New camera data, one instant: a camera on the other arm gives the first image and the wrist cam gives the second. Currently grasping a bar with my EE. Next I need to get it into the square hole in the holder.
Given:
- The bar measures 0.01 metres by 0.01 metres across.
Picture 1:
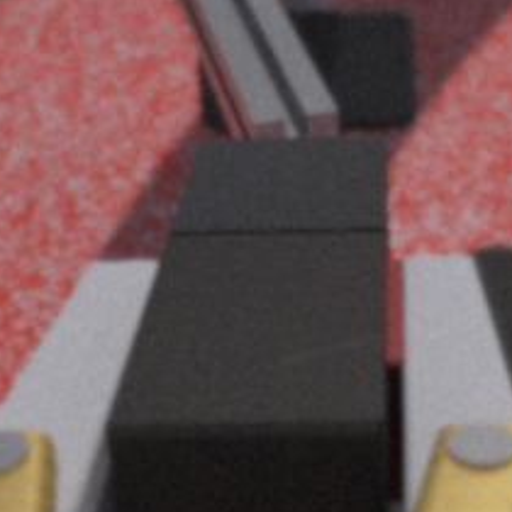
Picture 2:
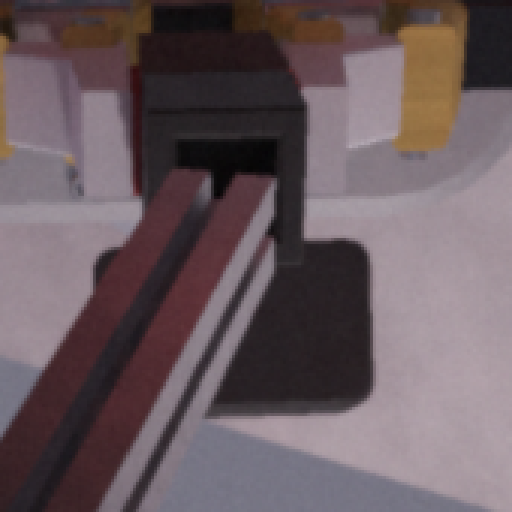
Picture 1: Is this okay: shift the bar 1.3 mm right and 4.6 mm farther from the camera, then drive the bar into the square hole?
Not yet. That move goes the wrong way. Swing the bar's back end 20° right and 9° farther from the camera, pivoting on its tip. Shift the bar 1.3 mm right and 4.6 mm closer to the camera. Then slide it straight in.
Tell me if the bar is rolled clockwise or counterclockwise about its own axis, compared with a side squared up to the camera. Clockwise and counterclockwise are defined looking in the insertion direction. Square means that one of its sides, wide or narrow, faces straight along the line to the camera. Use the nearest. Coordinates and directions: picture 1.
counterclockwise
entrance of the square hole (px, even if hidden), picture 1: (298, 219)
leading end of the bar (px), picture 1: (297, 152)
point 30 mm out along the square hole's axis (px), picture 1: (314, 112)
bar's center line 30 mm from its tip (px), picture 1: (239, 33)
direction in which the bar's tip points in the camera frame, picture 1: [0.31, 0.58, -0.76]
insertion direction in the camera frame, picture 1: [-0.01, 0.43, -0.90]
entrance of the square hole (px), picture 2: (226, 189)
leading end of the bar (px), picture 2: (223, 220)
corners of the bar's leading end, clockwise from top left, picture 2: (172, 167), (275, 177), (273, 271), (174, 260)
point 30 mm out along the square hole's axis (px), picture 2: (246, 268)
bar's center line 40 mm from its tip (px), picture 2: (95, 449)
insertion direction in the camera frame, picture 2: [0.02, -0.43, 0.90]
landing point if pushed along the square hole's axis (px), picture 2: (207, 152)
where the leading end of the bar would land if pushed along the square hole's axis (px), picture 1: (279, 258)
